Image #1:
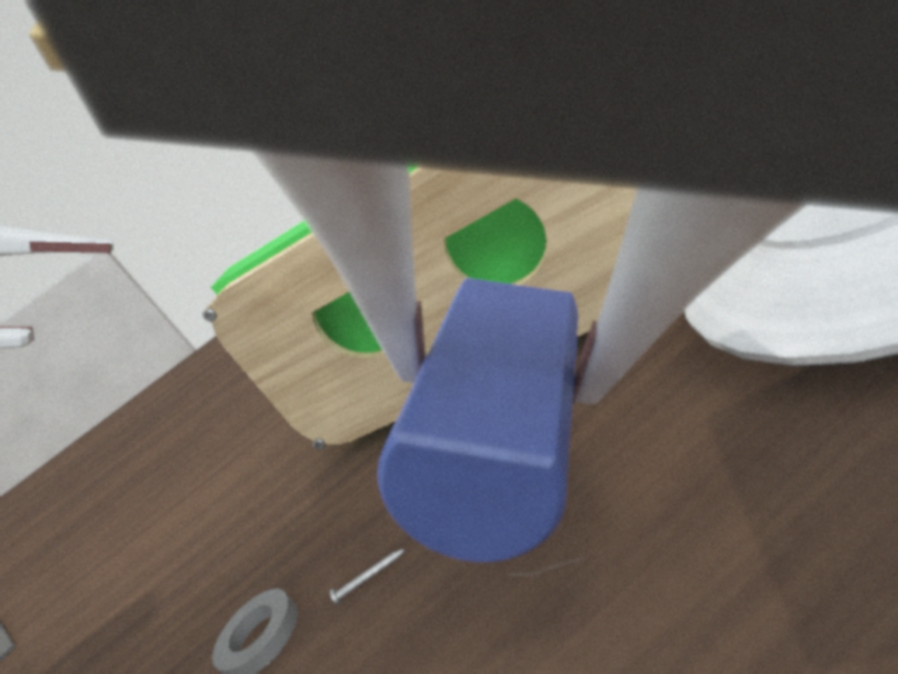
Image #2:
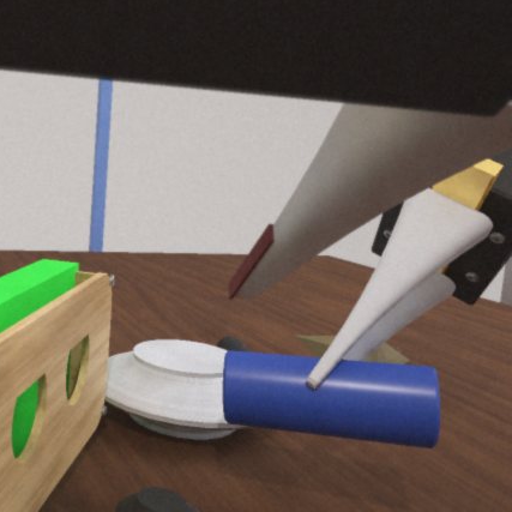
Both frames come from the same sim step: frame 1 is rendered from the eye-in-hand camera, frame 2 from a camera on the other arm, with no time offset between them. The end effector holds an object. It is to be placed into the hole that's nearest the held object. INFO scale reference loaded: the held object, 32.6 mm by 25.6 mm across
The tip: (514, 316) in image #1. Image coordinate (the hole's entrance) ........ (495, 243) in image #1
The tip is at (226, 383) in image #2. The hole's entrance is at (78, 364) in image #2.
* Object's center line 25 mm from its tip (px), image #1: (502, 361)
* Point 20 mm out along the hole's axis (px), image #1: (490, 268)
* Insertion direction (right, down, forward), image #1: [0.12, -0.50, 0.86]
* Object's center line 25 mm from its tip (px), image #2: (292, 389)
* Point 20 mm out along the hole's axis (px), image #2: (123, 372)
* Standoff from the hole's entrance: 61 mm
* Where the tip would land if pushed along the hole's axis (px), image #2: (84, 358)
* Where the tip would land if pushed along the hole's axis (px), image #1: (522, 229)
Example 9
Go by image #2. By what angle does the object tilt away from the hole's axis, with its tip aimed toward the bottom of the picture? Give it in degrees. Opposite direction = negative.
4.2
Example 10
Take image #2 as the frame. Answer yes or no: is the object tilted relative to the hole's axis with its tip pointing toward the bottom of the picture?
Yes
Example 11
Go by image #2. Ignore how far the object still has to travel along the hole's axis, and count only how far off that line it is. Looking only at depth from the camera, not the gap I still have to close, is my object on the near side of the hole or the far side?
It's on the far side.
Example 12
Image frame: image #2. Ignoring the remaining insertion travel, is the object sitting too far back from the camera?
Yes.
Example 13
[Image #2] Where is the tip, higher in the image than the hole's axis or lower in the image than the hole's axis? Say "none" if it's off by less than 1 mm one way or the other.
Higher
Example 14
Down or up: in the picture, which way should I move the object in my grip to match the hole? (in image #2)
down
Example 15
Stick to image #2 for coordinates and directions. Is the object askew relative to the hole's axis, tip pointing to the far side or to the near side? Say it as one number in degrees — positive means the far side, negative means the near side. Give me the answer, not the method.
3.0
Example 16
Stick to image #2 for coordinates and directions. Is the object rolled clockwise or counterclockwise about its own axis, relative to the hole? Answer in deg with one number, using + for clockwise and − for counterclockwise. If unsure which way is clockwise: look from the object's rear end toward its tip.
36.1
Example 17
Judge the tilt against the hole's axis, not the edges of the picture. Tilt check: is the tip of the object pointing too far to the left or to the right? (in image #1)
right
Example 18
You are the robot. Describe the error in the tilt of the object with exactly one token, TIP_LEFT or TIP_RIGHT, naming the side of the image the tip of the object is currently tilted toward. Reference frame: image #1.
TIP_RIGHT
